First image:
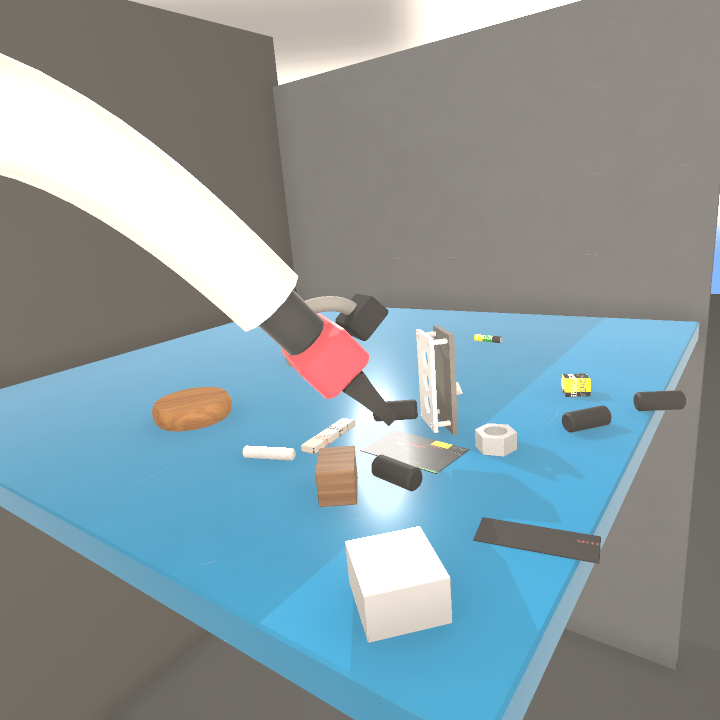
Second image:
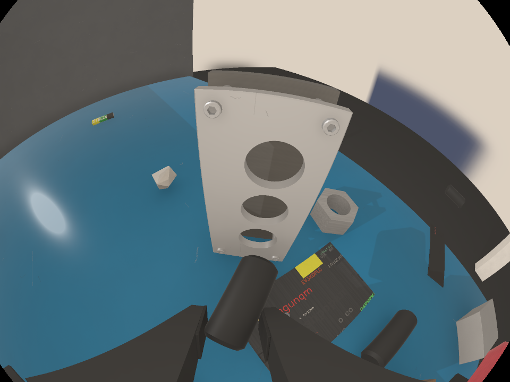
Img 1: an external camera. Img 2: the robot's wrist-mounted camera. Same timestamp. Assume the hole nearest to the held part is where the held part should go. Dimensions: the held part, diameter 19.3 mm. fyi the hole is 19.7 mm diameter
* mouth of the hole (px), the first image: [427, 403]
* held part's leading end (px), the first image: [417, 409]
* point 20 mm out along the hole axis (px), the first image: [407, 405]
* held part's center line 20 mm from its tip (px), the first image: [396, 410]
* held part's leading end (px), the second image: [261, 263]
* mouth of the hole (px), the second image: [257, 239]
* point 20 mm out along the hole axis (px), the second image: [253, 276]
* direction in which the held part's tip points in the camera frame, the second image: [0.40, -0.66, 0.63]
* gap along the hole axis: 11.4 mm
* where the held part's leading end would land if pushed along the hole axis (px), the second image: [262, 243]
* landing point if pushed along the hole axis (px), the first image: [428, 407]
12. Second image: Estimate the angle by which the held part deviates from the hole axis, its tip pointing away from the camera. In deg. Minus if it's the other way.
0
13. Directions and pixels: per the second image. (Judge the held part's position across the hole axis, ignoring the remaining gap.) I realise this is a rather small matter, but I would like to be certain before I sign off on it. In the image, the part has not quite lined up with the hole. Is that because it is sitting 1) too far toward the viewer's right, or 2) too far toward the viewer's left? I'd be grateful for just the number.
1
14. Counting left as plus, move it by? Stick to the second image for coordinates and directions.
2.7 mm
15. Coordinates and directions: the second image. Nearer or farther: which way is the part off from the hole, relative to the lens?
Farther
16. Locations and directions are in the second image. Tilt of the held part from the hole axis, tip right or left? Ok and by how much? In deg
right, 17°
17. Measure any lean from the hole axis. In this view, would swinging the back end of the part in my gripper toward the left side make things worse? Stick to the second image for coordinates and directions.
Yes
